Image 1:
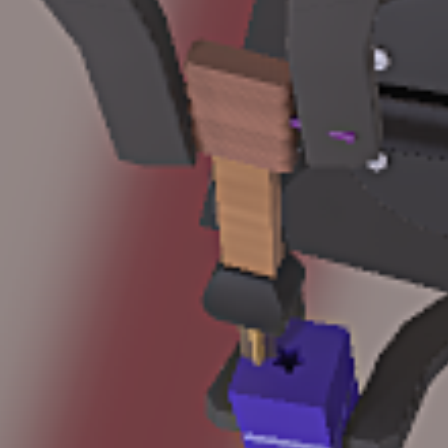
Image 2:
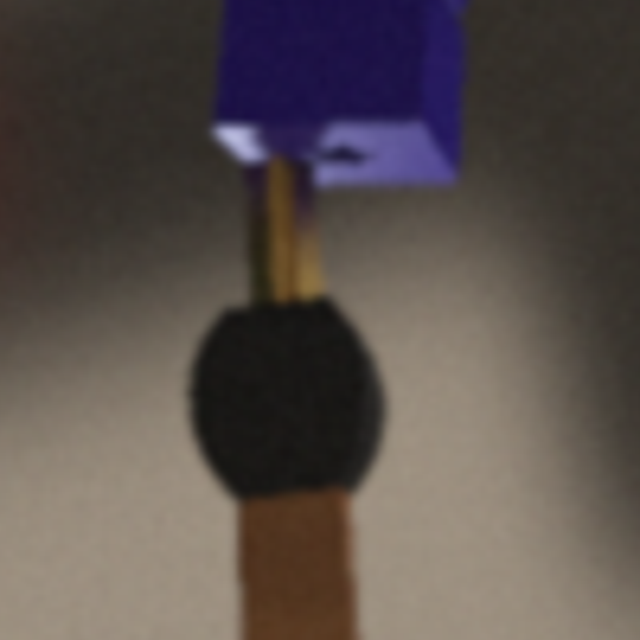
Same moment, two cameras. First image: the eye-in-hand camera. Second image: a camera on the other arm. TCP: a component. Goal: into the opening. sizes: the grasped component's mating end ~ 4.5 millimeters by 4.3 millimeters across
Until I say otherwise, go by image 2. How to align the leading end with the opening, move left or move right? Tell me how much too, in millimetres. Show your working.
Leading end at [278, 163], opening at [340, 155]
Gap along the axis ≈ 0.4 mm
Pushed straight in, it lands at [278, 157]
Its miss has a component of 61.7 px left
Scale that way ≈ 15.86 px/mm
Offset = 61.7 / 15.86 = 3.9 mm
Answer: Right, 3.9 mm
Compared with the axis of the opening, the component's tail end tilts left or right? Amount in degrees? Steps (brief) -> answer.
Leading end at [278, 163]
20 mm back along its center line: [293, 475]
If it were straight, that would be at [254, 479]
The difference has a component of 38.3 px right
At about 16.83 px/mm, that's 38.3 / 16.83 = 2.3 mm
Its tail end leans asin(2.3 / 20) = 7° that way, so its leading end points left
Answer: Right, 7°
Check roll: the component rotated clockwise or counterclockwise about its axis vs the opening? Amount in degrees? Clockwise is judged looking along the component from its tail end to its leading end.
Unclear from this view: probably between 9° clockwise and 22° counterclockwise. I'd look again from closer, or from another side.
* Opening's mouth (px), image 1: [288, 359]
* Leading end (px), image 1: [259, 353]
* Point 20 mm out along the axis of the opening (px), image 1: [267, 269]
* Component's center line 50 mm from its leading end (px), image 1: [242, 100]
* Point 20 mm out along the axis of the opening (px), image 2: [320, 470]
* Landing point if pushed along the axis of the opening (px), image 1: [259, 354]
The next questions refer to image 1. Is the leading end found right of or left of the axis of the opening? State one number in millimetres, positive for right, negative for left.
-3.6
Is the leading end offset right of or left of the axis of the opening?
Left
